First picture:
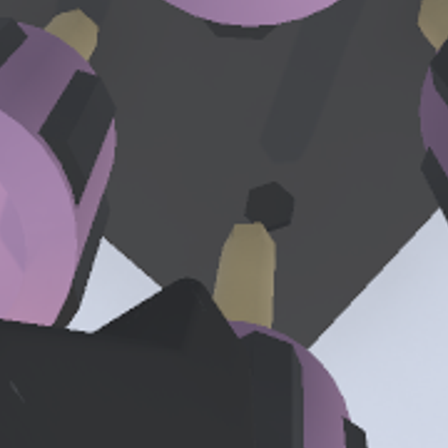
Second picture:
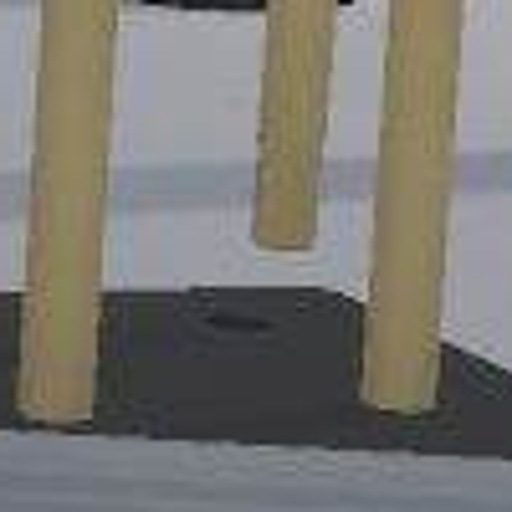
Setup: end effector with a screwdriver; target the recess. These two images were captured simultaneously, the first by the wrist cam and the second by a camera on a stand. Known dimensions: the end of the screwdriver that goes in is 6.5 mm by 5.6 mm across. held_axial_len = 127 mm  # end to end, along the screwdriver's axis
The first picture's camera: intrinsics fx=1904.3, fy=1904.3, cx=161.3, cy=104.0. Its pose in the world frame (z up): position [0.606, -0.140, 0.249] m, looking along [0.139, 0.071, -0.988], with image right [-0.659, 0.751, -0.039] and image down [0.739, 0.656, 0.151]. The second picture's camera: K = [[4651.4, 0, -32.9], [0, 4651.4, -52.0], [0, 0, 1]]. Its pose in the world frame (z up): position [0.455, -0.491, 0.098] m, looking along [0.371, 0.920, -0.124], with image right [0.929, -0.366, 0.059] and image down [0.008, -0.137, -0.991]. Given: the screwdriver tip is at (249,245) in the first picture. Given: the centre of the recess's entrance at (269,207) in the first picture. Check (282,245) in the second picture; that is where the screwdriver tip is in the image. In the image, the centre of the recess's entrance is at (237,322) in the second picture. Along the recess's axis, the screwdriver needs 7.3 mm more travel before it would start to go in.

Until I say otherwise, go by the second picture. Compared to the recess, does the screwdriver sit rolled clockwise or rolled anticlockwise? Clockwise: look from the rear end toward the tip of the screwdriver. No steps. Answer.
Clockwise
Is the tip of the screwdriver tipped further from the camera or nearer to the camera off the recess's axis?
Further
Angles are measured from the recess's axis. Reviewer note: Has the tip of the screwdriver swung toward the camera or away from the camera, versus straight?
The tip has swung 2° away from the camera.
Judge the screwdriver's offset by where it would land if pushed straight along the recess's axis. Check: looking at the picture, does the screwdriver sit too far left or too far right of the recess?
Too far right
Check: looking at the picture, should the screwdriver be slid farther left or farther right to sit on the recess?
Farther left
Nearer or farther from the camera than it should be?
farther
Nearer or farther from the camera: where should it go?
nearer
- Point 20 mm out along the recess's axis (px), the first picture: (272,242)
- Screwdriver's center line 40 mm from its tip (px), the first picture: (240,318)
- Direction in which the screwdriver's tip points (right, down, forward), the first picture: [0.07, -0.12, 0.99]
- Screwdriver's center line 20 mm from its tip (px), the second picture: (299,36)
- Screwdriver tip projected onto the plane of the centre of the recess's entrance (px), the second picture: (277,321)
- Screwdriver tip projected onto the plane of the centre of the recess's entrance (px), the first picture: (249,232)
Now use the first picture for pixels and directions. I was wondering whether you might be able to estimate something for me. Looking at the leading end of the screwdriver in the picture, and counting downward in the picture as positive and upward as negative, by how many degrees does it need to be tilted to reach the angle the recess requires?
-2°
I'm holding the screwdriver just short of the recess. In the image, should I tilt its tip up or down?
Up
